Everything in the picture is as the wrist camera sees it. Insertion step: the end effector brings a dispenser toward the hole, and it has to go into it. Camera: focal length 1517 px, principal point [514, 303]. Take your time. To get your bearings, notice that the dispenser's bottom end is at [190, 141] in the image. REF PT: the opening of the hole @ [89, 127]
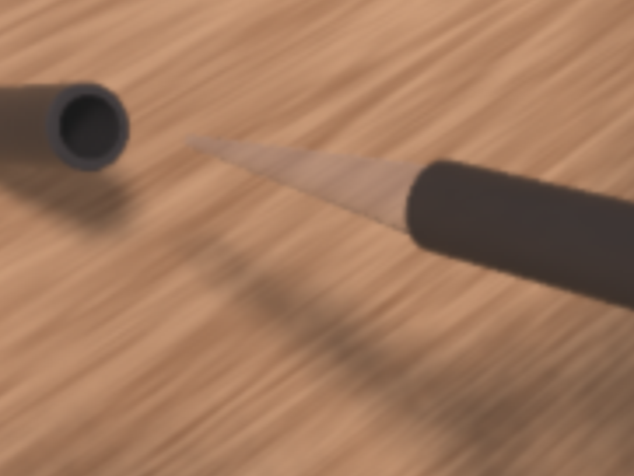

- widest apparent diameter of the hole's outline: 66 px
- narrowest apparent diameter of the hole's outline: 61 px
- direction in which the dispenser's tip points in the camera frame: [-0.73, -0.22, 0.65]
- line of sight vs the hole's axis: 25°
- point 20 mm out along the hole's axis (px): [158, 127]
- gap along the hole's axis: 16.5 mm
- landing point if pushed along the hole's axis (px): [132, 140]
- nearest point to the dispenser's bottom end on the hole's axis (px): [146, 127]
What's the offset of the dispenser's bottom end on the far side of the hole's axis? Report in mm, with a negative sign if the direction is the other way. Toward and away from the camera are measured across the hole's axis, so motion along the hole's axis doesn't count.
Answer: 6.2
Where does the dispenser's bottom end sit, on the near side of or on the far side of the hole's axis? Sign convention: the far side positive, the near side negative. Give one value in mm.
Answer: 6.2
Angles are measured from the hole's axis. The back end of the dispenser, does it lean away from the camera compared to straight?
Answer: Yes
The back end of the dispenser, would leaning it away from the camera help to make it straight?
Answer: No
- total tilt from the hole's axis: 11°
